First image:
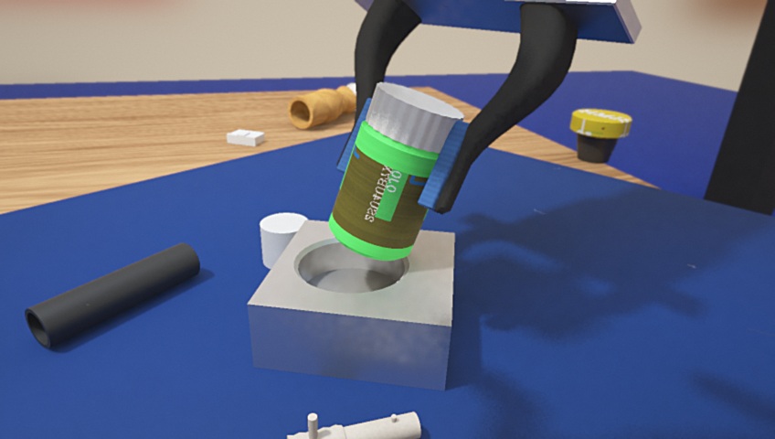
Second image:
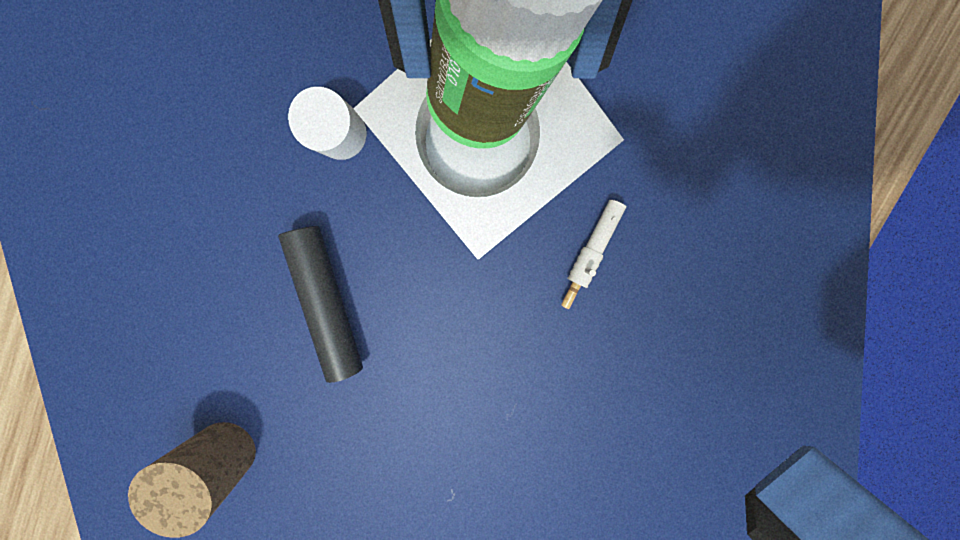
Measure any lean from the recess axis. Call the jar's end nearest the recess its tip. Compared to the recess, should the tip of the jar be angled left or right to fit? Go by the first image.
Right.
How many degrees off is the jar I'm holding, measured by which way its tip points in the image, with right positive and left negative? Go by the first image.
-17°
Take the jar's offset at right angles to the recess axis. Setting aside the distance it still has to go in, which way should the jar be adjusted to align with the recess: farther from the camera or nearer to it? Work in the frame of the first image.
Nearer
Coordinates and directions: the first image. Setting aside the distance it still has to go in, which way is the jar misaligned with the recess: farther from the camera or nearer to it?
Farther
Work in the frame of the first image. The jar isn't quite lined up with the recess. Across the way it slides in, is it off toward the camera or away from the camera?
away
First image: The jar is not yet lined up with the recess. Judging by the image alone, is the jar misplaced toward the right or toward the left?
Toward the right
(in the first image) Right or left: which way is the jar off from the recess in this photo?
It's off to the right.
